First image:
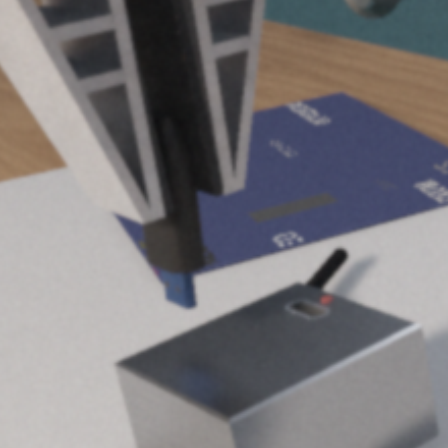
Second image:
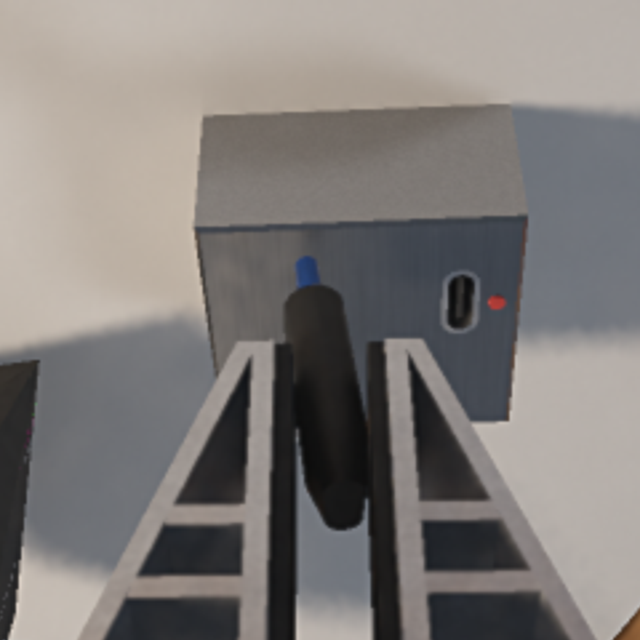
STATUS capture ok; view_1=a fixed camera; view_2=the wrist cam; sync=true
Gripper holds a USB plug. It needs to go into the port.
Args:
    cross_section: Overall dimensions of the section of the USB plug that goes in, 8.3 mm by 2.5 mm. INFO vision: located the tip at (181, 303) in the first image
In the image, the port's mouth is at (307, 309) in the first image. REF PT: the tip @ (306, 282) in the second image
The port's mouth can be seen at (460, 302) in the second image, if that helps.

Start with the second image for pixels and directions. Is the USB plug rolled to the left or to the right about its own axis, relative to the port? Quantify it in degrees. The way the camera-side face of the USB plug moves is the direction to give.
right, 1°

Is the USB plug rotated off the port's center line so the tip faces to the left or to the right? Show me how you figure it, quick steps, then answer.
Tip at (306, 282)
30 mm back along its center line: (340, 485)
If it were straight, that would be at (306, 487)
The difference has a component of 33.7 px to the right
At about 10.07 px/mm, that's 33.7 / 10.07 = 3.3 mm
Its tail end leans asin(3.3 / 30) = 6° that way, so its tip points to the left
Answer: left

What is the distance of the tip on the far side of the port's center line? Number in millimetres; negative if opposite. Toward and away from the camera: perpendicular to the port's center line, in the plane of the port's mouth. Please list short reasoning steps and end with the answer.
The second image: tip at (306, 282), port at (460, 302)
The first image: tip at (181, 303), port at (307, 309)
Let g be the gap along the axis, d the offset away from the second image's camera, and s the offset to the right in the second image
s ≈ -17.8 mm
In the second image it looks -4.3 mm out along the axis: 0.69 g + 0.73 d + 0.06 s = -4.3
In the first image it looks 5.2 mm out along the axis: 0.92 g - 0.33 d + 0.22 s = 5.2
Solving: g = 6.2 mm, d = -10.3 mm
Answer: -10.3

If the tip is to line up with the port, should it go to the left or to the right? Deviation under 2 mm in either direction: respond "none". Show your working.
Tip at (306, 282), port at (460, 302)
Gap along the axis ≈ 6.2 mm
Pushed straight in, it lands at (306, 246)
Its miss has a component of 150.5 px to the left
Scale that way ≈ 8.44 px/mm
Offset = 150.5 / 8.44 = 17.8 mm
Answer: right
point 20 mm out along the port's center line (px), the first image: (286, 203)
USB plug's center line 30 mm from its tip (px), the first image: (159, 130)
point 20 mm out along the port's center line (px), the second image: (473, 425)
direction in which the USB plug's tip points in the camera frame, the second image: [-0.12, -0.76, 0.64]
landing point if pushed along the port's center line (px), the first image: (189, 336)

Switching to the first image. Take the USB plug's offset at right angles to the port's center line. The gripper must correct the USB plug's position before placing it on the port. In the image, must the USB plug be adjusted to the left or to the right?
To the right

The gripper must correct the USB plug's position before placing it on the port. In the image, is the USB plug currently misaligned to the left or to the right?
To the left
